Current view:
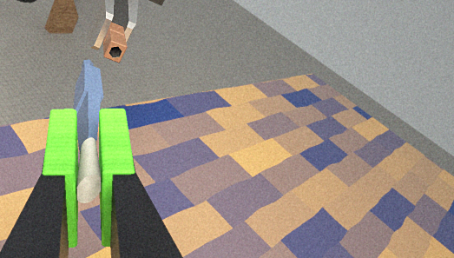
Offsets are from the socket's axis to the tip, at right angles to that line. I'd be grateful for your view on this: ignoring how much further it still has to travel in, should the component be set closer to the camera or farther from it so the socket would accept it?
farther
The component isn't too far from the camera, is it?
No, it isn't.
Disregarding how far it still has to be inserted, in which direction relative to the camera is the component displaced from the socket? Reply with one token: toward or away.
toward
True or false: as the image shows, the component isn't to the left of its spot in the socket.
False
